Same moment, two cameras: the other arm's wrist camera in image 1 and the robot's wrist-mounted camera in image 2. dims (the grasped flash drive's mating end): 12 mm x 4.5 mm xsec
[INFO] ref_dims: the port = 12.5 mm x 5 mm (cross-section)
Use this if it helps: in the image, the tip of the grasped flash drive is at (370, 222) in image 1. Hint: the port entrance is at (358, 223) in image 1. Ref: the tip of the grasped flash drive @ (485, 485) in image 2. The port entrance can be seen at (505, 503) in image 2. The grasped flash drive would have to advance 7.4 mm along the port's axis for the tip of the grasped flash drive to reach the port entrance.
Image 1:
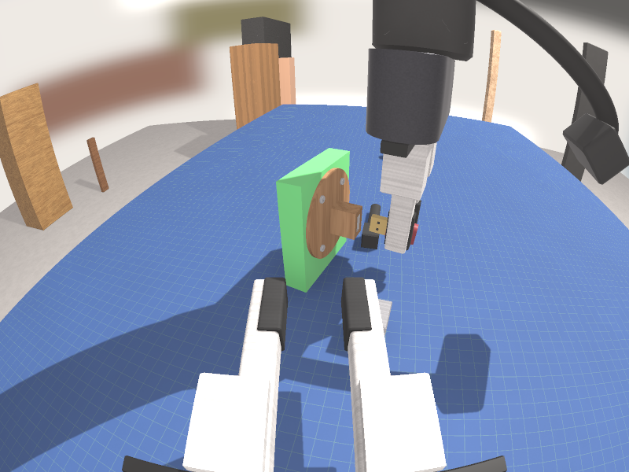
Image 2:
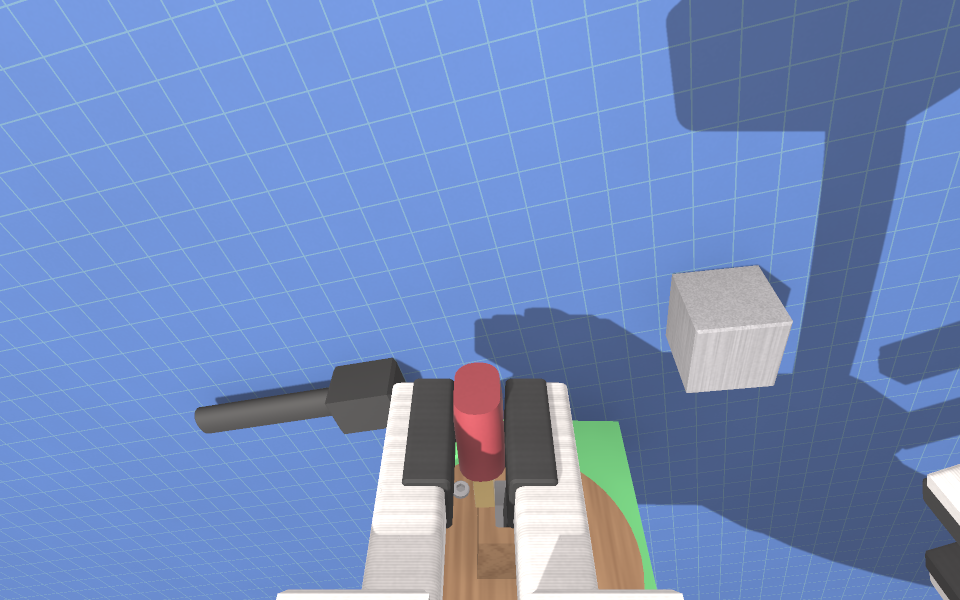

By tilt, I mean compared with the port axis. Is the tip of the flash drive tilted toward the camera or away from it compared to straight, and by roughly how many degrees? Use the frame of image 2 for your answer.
Toward the camera, 3°

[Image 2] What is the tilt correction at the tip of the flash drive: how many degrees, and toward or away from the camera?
3° away from the camera

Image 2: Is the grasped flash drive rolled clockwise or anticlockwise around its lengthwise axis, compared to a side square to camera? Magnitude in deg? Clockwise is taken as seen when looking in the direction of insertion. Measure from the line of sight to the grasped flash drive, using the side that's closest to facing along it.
4° clockwise

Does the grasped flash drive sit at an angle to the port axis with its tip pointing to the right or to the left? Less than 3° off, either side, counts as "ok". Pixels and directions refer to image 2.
Right

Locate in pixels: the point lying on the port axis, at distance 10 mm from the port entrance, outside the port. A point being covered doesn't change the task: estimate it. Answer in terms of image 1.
(371, 226)

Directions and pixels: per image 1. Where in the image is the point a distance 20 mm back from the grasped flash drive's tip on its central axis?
(398, 229)

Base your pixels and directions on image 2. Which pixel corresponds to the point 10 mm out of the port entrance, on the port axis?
(507, 480)

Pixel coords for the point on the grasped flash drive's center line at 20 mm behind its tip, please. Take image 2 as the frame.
(480, 428)

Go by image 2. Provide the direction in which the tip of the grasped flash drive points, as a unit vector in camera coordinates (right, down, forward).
[0.06, 0.80, 0.59]

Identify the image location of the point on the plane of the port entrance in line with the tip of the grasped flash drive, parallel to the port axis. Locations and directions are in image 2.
(484, 502)

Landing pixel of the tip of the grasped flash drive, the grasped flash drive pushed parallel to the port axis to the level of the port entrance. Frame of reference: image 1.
(360, 219)
